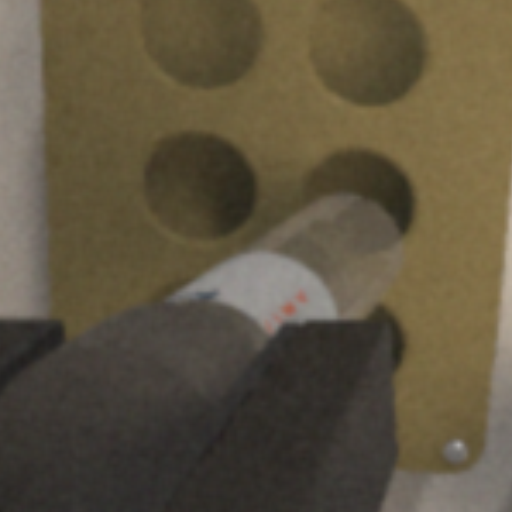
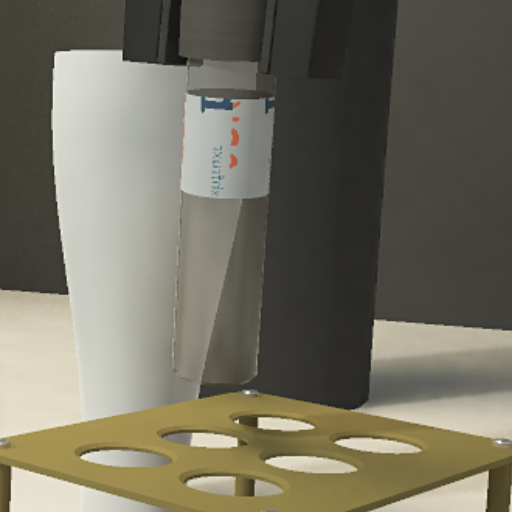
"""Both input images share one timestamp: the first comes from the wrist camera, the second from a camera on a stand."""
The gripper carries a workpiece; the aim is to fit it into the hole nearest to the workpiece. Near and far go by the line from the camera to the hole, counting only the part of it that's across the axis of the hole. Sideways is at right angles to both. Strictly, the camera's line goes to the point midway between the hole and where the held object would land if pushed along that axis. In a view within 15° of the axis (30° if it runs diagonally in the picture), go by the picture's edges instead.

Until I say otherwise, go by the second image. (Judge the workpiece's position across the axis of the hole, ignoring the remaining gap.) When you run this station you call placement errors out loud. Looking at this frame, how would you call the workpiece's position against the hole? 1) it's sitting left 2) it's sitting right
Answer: 2
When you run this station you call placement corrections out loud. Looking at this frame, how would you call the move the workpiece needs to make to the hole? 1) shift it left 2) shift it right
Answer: 1
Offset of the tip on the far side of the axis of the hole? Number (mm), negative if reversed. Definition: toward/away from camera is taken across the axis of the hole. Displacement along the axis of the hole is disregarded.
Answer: 3
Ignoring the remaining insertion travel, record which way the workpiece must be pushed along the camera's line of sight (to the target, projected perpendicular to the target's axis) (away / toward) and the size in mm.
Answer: Toward, 3 mm
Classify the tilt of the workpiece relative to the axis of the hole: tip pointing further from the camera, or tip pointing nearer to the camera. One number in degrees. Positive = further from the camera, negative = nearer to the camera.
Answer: 8
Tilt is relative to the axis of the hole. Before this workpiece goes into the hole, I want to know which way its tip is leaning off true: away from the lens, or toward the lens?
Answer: Away from the lens
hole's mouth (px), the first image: (358, 205)
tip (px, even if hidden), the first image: (348, 249)
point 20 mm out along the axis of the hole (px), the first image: (336, 244)
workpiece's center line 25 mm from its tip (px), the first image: (303, 289)
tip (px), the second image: (213, 374)
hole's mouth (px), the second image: (205, 436)
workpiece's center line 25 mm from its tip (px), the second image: (220, 265)
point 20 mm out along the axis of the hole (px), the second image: (209, 346)
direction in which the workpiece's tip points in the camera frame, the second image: [-0.02, 0.97, 0.25]
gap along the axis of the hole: 13 mm
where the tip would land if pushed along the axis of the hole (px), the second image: (210, 433)
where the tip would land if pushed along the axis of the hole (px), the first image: (361, 222)
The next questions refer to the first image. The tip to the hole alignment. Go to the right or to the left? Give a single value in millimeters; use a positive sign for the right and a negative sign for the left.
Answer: -2
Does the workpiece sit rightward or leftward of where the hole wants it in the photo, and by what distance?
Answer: Rightward, 2 mm
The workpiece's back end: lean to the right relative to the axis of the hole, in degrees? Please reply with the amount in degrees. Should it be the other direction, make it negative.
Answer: -7
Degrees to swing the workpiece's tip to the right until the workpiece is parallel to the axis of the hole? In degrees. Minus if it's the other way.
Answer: -7
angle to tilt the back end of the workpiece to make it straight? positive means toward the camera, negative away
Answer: -4°
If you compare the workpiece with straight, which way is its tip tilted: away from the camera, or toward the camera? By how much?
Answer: Away from the camera, 4 degrees
